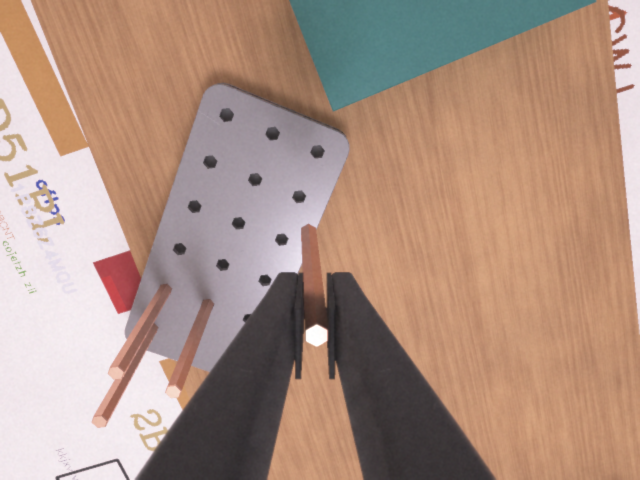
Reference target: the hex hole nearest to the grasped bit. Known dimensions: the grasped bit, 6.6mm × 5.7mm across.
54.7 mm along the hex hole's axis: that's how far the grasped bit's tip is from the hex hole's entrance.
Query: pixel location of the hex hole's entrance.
(299, 196)
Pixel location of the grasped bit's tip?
(308, 231)
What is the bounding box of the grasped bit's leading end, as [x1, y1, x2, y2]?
[300, 223, 315, 239]
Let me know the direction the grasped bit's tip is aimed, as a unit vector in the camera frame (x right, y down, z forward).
[-0.04, -0.31, 0.95]
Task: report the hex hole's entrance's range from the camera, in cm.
27.2 cm
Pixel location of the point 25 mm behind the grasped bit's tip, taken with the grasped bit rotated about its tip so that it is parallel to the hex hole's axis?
(308, 254)
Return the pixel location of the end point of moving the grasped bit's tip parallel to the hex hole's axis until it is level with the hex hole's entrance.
(308, 195)
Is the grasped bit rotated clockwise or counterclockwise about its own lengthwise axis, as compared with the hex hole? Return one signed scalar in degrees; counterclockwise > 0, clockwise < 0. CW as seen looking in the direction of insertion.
22
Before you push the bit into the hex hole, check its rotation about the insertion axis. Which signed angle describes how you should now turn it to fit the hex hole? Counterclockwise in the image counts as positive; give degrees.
-22°
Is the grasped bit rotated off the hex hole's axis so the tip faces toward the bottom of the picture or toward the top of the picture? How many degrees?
down, 1°
